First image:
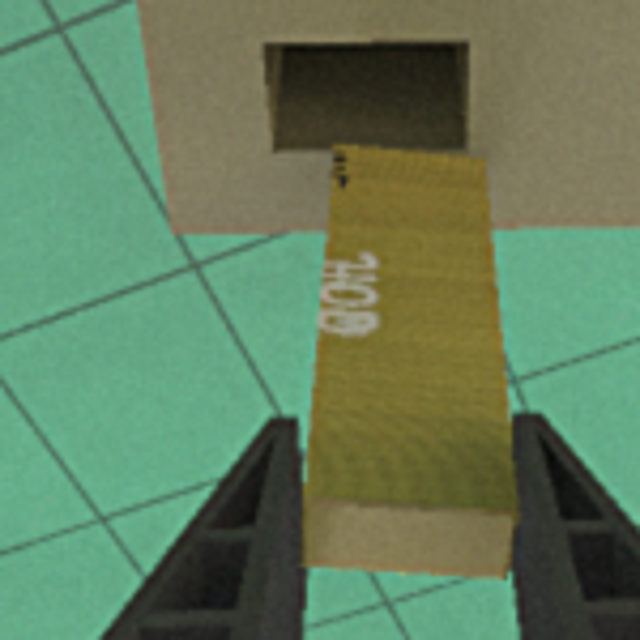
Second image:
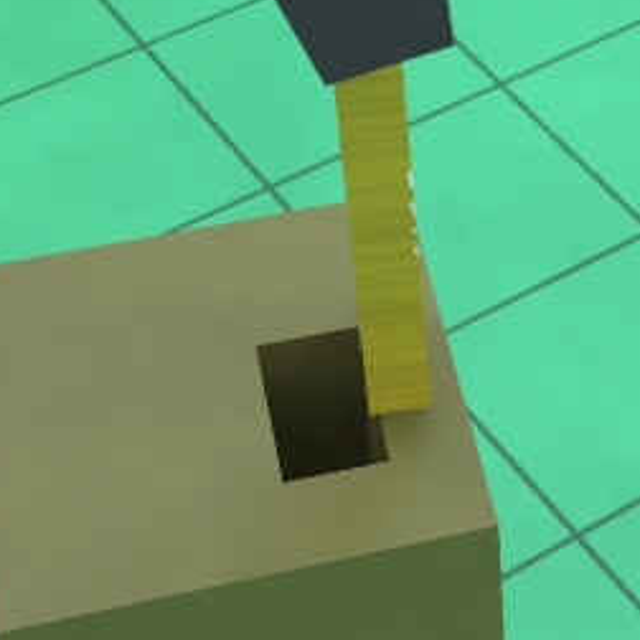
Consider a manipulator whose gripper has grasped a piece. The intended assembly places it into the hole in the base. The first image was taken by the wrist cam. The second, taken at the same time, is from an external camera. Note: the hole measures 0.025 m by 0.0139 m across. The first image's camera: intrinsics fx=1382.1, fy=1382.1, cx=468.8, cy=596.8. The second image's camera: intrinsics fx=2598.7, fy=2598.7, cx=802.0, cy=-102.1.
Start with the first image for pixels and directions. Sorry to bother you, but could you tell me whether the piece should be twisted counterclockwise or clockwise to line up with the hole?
Counterclockwise

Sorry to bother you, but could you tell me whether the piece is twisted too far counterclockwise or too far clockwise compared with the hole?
Clockwise

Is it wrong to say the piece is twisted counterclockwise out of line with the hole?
Yes

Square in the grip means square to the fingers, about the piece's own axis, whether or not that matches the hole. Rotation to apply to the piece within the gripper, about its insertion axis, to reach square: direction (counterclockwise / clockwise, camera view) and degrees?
counterclockwise, 6°

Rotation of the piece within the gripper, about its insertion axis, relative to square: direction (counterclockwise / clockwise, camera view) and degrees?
clockwise, 6°

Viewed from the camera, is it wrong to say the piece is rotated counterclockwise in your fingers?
Yes

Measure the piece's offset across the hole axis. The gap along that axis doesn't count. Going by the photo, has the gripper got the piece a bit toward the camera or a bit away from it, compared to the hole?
A bit away from the camera, 10.8 mm.

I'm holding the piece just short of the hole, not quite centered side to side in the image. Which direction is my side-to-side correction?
Leftward.
